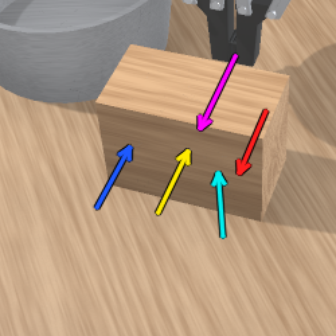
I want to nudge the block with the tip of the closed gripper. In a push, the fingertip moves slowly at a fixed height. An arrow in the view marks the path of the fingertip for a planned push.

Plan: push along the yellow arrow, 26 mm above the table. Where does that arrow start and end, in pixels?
From (157, 213) to (187, 151)

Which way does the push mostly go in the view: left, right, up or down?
up

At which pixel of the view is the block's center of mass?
(195, 132)

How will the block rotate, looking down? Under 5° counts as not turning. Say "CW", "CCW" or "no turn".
no turn
